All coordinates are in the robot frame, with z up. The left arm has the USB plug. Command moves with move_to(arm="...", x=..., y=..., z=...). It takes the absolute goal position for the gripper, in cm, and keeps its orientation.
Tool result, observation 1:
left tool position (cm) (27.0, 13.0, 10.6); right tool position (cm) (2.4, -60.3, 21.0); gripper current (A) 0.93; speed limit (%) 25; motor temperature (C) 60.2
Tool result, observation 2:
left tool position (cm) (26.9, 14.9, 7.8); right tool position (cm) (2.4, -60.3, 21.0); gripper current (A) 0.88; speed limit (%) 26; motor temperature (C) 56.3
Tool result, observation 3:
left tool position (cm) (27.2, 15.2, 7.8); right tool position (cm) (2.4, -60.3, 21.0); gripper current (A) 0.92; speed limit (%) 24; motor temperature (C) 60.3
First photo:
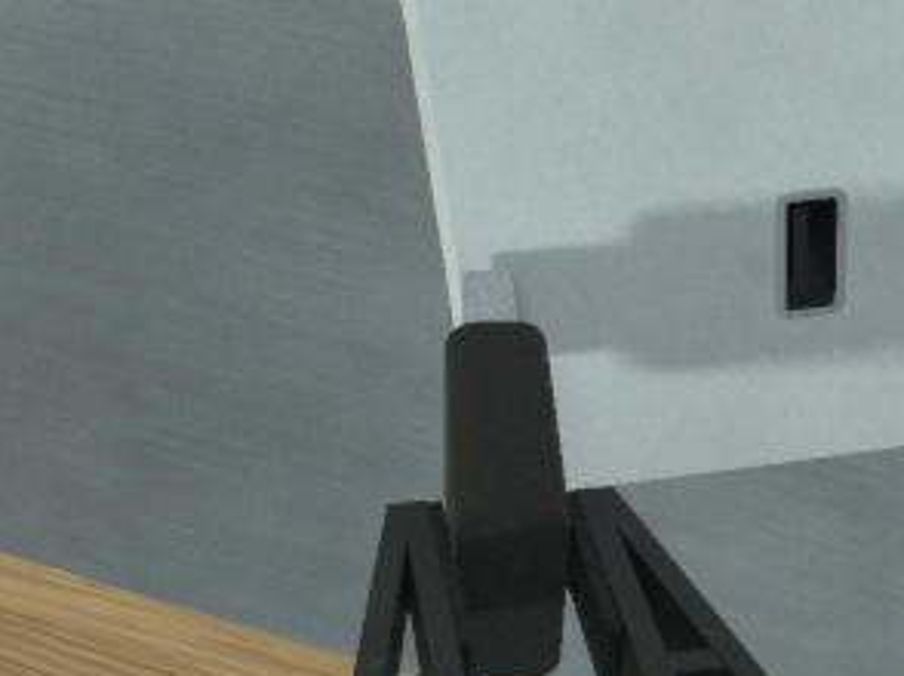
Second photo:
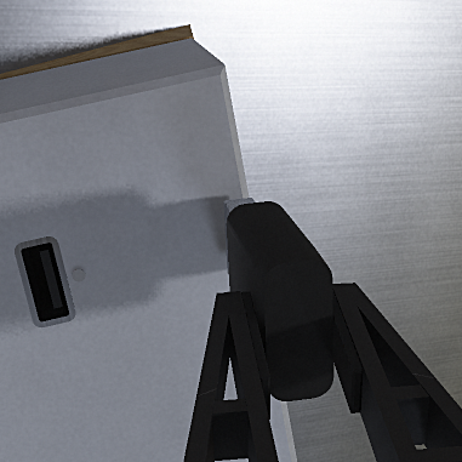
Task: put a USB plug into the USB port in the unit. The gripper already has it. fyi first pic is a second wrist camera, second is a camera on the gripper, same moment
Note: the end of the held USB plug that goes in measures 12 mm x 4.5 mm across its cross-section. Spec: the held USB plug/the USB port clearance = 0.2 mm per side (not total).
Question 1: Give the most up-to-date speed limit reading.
24%
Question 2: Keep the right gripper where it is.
move_to(arm="right", x=2.4, y=-60.3, z=21.0)
